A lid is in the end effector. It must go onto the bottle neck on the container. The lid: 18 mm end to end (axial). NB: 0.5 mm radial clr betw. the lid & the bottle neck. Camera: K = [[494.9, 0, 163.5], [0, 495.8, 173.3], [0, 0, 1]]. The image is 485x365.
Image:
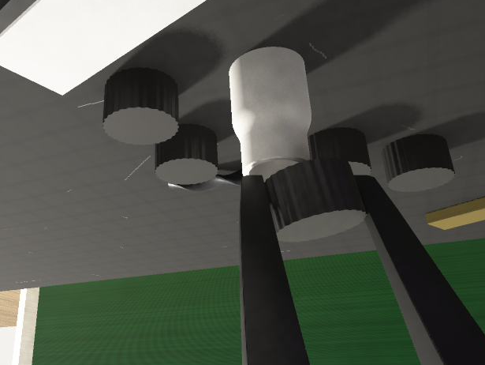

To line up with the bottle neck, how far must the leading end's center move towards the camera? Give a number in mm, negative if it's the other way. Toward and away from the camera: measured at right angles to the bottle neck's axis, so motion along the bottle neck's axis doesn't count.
0

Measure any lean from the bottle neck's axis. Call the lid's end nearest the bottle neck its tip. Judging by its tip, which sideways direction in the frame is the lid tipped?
Left

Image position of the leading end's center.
x=305, y=178

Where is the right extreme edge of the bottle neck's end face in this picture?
x=310, y=168

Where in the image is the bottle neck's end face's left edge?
x=244, y=175

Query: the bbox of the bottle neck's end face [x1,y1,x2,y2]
[244, 157, 310, 184]

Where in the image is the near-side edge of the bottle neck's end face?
x=274, y=158

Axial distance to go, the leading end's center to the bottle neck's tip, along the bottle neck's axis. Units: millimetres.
4 mm

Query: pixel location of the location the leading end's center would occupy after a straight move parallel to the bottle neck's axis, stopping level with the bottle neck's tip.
x=304, y=168

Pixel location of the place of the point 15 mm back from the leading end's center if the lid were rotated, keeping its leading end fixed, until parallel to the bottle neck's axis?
x=310, y=218

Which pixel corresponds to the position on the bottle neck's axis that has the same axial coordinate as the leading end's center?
x=277, y=181

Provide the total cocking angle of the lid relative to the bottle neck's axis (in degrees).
9 degrees
